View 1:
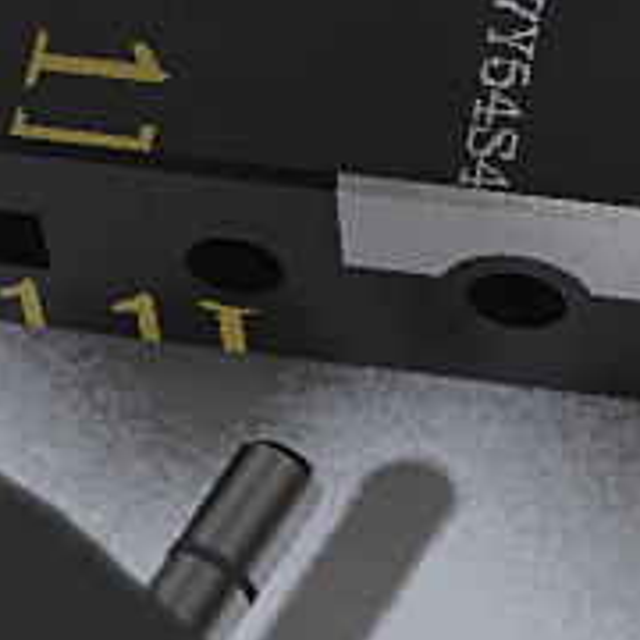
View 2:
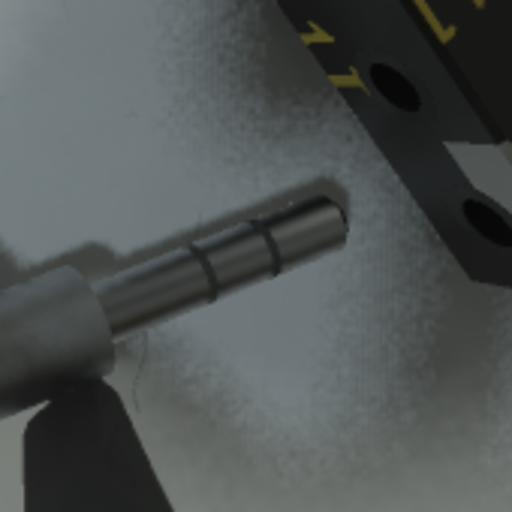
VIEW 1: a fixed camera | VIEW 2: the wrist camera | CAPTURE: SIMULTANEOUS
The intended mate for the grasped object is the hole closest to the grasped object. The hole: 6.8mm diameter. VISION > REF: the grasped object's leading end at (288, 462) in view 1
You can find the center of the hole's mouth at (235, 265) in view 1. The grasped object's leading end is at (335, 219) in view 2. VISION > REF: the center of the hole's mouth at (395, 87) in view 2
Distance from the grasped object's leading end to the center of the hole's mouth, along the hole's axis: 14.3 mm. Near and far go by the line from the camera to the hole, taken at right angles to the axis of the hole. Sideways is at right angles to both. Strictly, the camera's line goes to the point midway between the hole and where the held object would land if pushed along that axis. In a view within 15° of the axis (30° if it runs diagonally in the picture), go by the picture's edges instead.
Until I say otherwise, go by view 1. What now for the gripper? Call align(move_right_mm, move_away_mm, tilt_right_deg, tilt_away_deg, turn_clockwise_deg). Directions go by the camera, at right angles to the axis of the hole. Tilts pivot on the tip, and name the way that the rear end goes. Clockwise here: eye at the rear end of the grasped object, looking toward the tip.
align(-6.3, 1.0, 20, -5, 0)
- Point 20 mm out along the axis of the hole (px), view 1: (175, 524)
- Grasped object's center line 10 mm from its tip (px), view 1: (206, 583)
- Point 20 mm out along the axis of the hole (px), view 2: (266, 208)
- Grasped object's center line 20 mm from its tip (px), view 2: (172, 285)
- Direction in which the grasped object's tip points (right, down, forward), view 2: [0.91, -0.31, 0.27]
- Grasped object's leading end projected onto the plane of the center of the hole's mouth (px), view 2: (425, 132)
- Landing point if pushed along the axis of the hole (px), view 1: (328, 279)

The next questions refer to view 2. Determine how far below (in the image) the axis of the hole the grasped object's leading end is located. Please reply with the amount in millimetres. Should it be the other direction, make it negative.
5.6

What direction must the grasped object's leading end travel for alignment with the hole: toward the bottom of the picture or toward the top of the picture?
Up
